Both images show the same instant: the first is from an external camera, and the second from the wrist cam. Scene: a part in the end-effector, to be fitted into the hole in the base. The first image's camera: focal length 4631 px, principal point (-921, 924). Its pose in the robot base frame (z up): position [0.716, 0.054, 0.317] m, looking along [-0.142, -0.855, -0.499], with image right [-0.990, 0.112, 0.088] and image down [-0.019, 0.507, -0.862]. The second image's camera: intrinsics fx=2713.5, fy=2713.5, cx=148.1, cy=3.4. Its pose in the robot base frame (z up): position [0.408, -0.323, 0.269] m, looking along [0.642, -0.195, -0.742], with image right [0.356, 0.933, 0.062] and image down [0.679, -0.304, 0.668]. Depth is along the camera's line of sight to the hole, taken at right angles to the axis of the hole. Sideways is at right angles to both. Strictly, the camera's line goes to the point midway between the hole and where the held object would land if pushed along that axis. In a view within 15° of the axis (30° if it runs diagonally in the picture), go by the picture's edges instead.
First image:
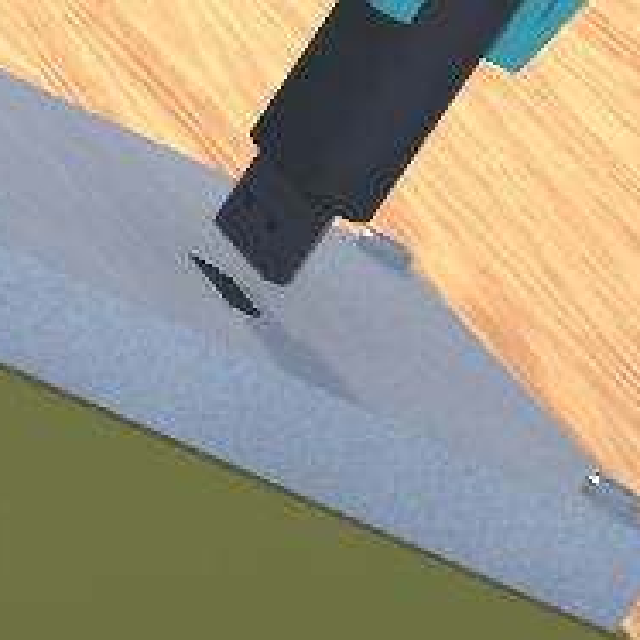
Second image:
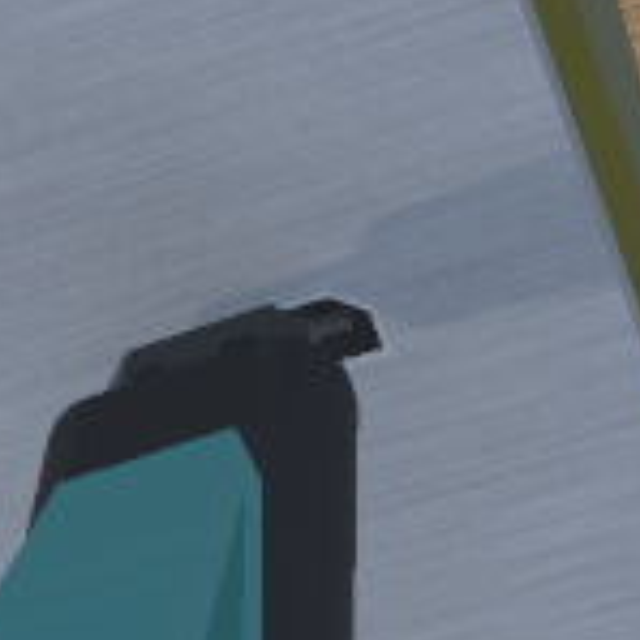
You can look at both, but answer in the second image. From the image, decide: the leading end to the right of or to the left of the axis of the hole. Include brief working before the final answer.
Leading end at (210, 355), hole at (268, 348)
Gap along the axis ≈ 3.1 mm
Pushed straight in, it lands at (212, 331)
Its miss has a component of 56.9 px to the left
Scale that way ≈ 15.3 px/mm
Offset = 56.9 / 15.3 = 3.7 mm
Final answer: left
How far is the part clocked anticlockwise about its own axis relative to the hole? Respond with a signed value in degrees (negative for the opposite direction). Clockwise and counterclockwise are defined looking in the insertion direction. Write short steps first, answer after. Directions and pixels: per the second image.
Across its leading end, its midline runs from (110, 388) to (312, 321)
Matched to the hole, that would run from (109, 385) to (313, 324)
So it's rolled about 2° anticlockwise
Final answer: 2
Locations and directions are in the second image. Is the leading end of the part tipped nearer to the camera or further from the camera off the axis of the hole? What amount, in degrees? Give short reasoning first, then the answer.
If it were straight, the part would be seen about 30° from end-on
It's seen about 28° from end-on
Its rear end leans 30 - 28 = 2° nearer to the camera, so its leading end points further from the camera
Final answer: 2° further
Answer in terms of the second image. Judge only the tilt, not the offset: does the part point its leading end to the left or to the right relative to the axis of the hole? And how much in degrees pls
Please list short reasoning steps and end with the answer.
Leading end at (210, 355)
10 mm back along its center line: (201, 432)
If it were straight, that would be at (202, 436)
The difference has a component of 1.9 px to the left
At about 16.42 px/mm, that's 1.9 / 16.42 = 0.1 mm
Its rear end leans asin(0.1 / 10) = 1° that way, so its leading end points to the right
Final answer: 1° right
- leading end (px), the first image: (253, 258)
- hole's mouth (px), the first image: (227, 288)
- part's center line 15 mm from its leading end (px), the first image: (341, 129)
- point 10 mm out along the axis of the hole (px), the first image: (282, 200)
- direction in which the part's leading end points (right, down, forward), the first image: [-0.47, 0.78, 0.41]
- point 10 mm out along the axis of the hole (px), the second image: (264, 428)
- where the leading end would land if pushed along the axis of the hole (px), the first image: (236, 284)
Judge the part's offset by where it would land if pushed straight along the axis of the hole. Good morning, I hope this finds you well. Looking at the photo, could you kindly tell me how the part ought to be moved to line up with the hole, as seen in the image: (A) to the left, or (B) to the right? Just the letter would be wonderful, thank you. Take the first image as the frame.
A
